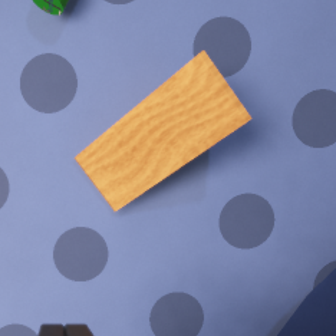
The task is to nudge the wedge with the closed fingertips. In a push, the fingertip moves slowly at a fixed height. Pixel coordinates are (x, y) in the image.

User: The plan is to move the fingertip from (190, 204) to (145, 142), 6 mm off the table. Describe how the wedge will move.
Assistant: It slides, and turns clockwise by about 40° (seen from above).

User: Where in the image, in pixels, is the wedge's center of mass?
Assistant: (164, 131)
